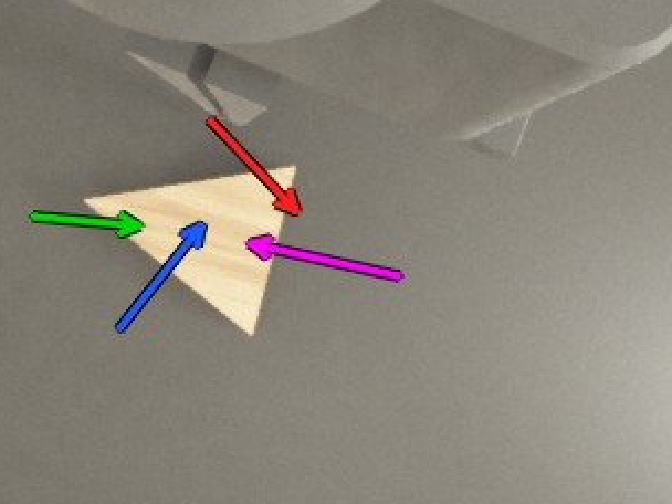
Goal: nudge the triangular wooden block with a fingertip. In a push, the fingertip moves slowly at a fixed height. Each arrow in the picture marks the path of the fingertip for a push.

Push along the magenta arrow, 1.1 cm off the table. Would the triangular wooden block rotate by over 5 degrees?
No.
